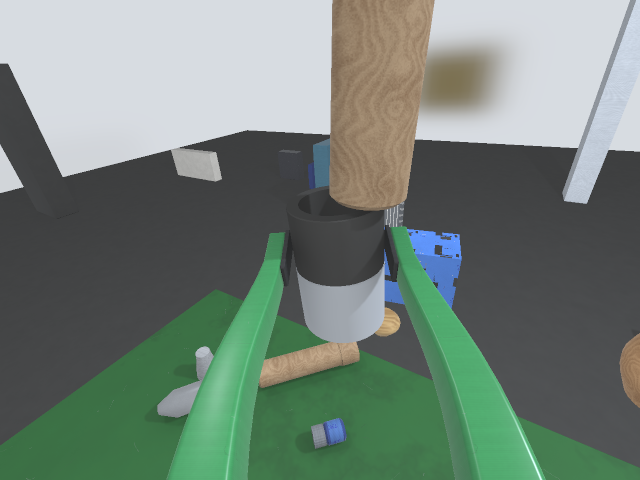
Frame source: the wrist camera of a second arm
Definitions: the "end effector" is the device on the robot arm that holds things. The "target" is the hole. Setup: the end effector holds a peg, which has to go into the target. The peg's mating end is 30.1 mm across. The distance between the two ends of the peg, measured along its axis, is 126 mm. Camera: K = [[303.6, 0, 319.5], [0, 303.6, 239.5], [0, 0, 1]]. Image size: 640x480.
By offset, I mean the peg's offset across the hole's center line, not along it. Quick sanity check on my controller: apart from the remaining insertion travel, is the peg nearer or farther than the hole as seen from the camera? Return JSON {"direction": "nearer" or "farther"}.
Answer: {"direction": "nearer"}
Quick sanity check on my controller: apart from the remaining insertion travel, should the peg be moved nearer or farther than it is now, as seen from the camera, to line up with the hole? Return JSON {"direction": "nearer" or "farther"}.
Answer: {"direction": "farther"}
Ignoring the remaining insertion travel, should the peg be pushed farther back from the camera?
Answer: Yes.
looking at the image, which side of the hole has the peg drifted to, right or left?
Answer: right
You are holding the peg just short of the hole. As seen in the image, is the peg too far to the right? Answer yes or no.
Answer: Yes
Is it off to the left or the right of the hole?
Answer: right
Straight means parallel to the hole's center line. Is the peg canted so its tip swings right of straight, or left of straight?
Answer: Left
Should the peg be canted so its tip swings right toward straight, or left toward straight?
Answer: Right
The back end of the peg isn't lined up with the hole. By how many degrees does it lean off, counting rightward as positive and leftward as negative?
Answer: +6°
